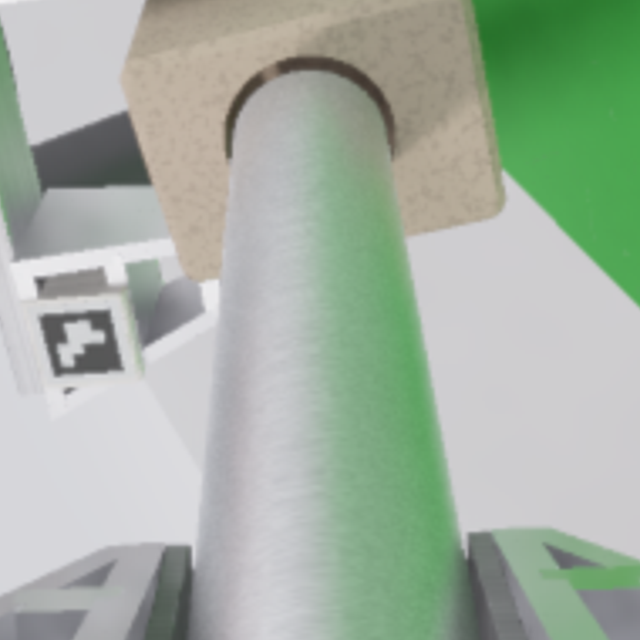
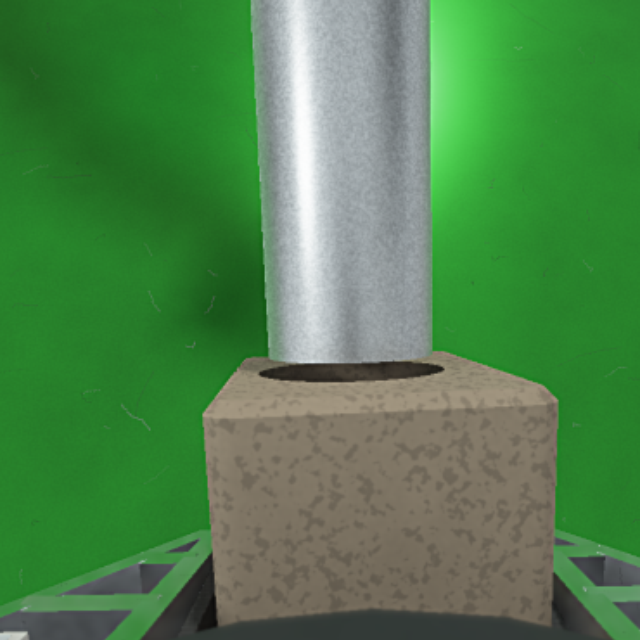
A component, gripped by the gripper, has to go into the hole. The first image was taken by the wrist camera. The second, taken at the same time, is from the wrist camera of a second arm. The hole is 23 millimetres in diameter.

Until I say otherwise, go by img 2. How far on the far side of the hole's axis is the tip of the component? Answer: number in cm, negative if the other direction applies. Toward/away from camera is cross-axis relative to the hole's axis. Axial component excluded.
0.00
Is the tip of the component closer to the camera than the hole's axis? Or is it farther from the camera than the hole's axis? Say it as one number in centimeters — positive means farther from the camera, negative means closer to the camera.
0.00
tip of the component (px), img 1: [309, 144]
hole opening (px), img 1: [309, 138]
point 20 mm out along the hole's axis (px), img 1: [312, 202]
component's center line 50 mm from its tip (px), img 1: [319, 341]
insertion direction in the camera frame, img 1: [0.00, -0.50, 0.87]
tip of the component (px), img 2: [351, 354]
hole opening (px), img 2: [351, 370]
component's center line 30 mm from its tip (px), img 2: [343, 95]
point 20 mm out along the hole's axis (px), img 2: [346, 202]
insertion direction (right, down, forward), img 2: [0.02, 0.98, 0.18]
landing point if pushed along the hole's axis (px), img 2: [351, 370]
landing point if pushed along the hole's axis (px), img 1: [309, 138]
